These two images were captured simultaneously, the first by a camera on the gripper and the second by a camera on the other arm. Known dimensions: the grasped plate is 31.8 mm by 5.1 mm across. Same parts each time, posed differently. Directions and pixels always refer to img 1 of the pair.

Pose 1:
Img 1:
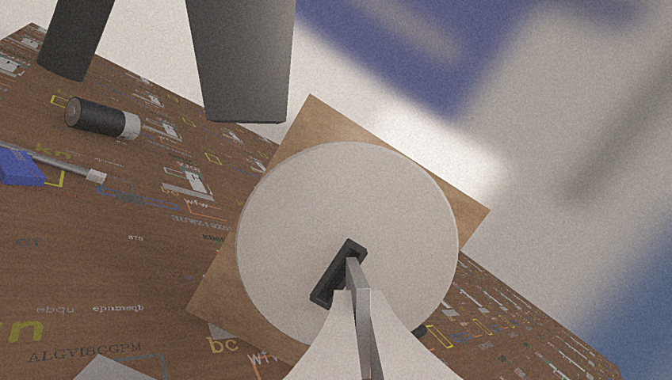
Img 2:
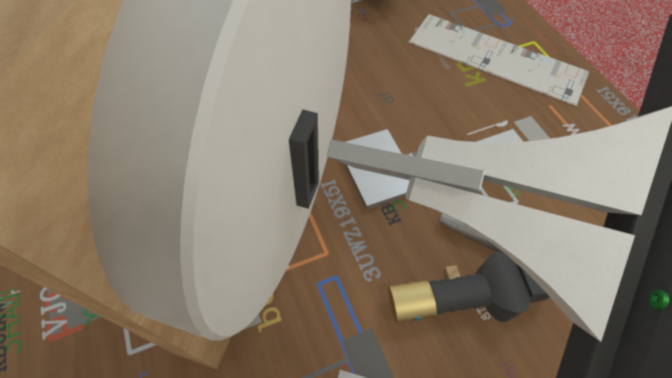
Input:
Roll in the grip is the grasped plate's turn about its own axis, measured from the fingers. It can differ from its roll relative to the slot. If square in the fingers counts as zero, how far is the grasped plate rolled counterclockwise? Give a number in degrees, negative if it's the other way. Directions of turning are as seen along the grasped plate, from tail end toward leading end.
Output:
0

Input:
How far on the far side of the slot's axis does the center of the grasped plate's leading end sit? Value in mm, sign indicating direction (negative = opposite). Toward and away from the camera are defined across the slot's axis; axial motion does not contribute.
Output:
2.6

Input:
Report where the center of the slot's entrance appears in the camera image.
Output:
[338, 276]

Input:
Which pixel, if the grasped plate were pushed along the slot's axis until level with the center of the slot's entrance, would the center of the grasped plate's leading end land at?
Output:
[349, 280]

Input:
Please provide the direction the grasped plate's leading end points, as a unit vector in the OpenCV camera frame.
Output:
[-0.03, -0.04, 1.00]

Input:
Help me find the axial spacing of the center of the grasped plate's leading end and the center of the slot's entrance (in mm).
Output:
8.7 mm

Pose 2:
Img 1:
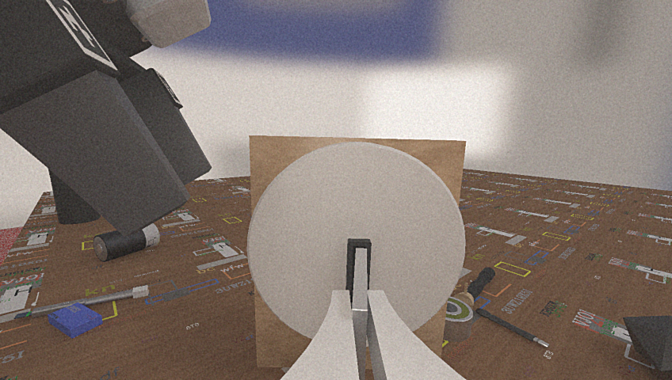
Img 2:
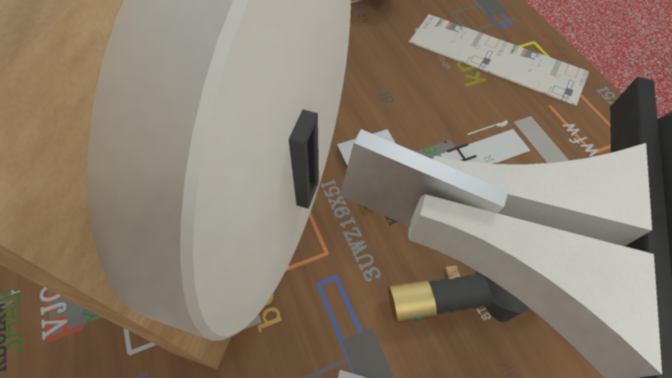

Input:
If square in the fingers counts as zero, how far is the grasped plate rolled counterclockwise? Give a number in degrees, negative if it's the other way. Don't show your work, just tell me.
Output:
0

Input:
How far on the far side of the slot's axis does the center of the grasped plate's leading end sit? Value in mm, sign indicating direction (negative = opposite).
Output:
-5.8

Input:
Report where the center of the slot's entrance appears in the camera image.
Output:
[358, 276]

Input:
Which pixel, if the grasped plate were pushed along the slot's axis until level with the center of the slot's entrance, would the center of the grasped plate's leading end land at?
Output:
[358, 266]

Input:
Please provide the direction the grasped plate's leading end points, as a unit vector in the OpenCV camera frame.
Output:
[0.11, -0.30, 0.95]

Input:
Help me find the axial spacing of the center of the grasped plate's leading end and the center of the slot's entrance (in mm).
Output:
12.1 mm

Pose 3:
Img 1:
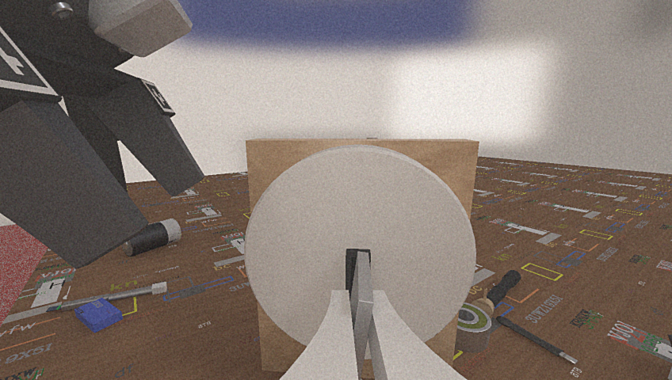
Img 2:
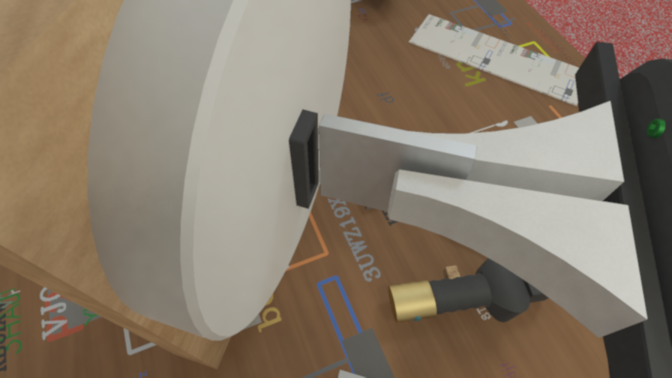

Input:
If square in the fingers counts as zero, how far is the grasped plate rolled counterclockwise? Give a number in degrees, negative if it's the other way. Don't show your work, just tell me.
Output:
-7

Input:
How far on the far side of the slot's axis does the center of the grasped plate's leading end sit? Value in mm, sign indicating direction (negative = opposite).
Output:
-5.4

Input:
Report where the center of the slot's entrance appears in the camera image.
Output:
[357, 288]

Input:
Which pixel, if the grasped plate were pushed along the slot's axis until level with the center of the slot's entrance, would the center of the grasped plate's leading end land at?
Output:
[358, 278]

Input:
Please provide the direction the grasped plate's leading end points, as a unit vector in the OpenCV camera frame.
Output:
[0.08, -0.20, 0.98]

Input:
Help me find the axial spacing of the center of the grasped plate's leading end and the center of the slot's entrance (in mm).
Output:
3.1 mm
